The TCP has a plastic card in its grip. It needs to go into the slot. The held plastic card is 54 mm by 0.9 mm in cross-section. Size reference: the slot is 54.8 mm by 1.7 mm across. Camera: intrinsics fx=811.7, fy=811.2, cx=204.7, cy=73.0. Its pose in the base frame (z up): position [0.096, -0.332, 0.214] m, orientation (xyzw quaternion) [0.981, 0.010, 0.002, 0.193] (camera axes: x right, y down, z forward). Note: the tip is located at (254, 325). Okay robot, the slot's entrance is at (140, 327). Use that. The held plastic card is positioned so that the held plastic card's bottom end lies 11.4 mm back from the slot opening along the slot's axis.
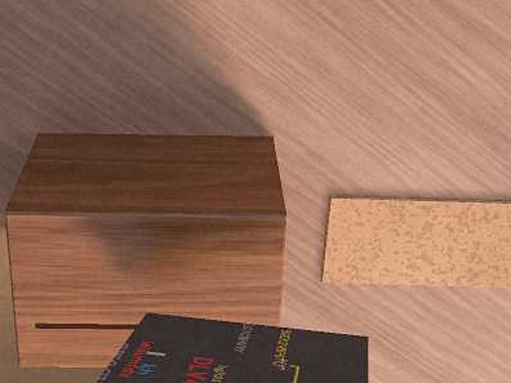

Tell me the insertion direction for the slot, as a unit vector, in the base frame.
[0.00, 0.00, -1.00]
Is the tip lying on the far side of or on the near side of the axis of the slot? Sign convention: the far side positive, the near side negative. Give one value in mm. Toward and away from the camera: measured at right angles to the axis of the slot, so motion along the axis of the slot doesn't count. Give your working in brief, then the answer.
Tip at (254, 325), slot at (140, 327)
Gap along the axis ≈ 11.4 mm
Pushed straight in, it lands at (252, 295)
Its miss has a component of 32.9 px to the near side
Scale that way ≈ 3.16 px/mm
Offset = 32.9 / 3.16 = 10.4 mm
Final answer: -10.4
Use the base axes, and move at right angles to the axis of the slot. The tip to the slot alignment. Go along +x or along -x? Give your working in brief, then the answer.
Move right ≈ -28.7 mm, along [1.00, 0.00, 0.00]
Move to the far side ≈ 10.4 mm, along [0.00, -1.00, 0.00]
x: -28.7 × 1.0 + 10.4 × 0.0 = -28.7 mm
Final answer: -x
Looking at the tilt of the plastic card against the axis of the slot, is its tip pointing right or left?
Right
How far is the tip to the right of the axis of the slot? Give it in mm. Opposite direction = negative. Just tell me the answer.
28.7
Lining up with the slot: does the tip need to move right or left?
Left
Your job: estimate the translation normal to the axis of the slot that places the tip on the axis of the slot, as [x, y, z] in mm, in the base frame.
[-28.6, -10.5, 0.0]
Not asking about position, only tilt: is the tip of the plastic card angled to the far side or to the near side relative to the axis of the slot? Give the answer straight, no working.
Far side
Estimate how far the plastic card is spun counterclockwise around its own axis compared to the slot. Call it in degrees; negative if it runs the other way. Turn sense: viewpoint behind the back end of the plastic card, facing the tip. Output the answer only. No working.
1
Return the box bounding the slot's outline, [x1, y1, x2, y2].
[37, 323, 243, 331]
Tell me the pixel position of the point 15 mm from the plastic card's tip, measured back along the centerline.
(245, 351)
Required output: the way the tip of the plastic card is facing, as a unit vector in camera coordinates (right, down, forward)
[0.20, -0.08, 0.98]
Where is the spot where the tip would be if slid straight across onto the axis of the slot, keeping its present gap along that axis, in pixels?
(137, 358)
